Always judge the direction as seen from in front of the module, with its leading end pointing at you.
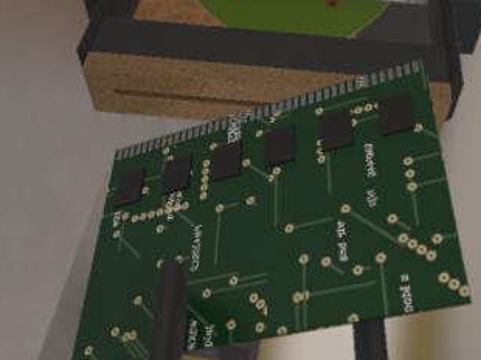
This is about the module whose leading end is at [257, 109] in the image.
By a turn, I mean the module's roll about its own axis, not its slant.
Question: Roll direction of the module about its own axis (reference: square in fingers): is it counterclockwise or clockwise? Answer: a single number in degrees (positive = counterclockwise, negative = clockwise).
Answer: -26

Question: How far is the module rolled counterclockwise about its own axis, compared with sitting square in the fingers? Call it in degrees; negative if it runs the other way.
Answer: -26
